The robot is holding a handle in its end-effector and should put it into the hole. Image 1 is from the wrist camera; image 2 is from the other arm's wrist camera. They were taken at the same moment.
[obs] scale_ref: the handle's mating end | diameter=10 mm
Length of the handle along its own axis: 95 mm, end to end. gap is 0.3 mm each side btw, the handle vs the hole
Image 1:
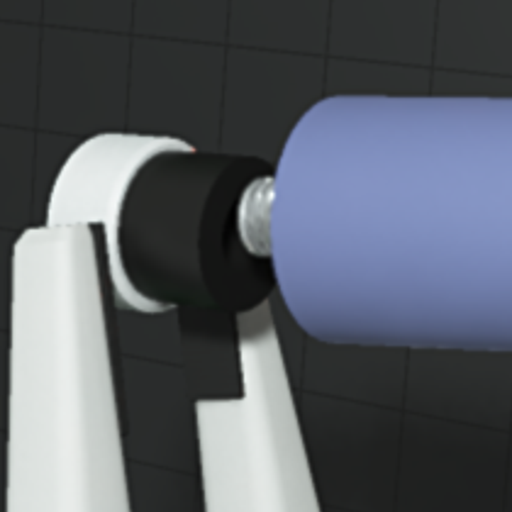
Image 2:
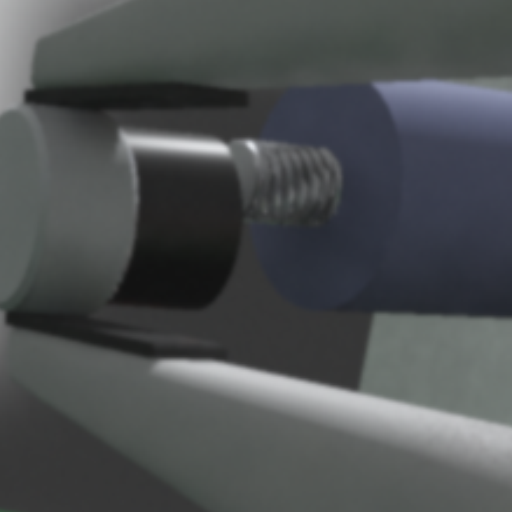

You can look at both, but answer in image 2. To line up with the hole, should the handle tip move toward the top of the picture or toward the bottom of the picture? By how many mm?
Down, 5 mm

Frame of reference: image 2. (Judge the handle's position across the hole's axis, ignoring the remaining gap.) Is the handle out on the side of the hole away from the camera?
Yes

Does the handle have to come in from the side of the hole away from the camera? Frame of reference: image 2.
Yes

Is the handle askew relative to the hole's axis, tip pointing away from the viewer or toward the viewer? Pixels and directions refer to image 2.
Toward

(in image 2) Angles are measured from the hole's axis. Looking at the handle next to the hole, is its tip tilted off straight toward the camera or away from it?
Its tip is tilted off toward the camera.
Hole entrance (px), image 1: (246, 234)
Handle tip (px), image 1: (260, 217)
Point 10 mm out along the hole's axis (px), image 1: (310, 241)
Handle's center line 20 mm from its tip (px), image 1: (399, 221)
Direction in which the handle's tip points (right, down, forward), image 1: [-0.88, -0.01, 0.48]
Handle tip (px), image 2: (233, 179)
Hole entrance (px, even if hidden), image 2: (197, 222)
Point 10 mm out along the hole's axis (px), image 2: (274, 229)
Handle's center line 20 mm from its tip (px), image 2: (376, 193)
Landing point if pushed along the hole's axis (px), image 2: (187, 175)
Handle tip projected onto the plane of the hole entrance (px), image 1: (221, 213)

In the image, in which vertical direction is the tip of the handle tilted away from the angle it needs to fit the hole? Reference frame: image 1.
Down

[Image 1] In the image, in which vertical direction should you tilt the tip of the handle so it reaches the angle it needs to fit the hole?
Up
